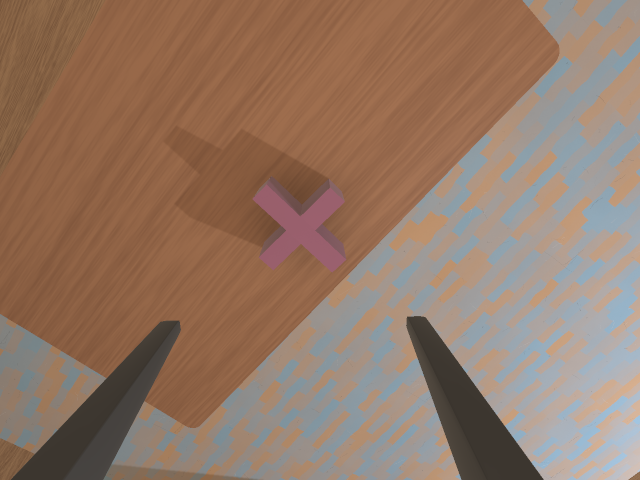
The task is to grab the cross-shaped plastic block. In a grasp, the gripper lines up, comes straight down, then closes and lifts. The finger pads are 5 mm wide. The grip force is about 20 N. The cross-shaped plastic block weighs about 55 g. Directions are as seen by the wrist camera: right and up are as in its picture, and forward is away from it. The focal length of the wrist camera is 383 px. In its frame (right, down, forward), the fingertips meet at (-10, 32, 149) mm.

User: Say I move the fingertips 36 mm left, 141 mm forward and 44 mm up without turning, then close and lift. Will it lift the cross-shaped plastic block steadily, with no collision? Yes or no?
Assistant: No

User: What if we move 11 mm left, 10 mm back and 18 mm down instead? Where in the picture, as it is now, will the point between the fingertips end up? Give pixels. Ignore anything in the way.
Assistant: (260, 379)

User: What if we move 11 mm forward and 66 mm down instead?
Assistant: (295, 475)

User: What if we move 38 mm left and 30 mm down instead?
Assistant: (197, 400)

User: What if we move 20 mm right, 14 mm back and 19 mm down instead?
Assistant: (348, 386)
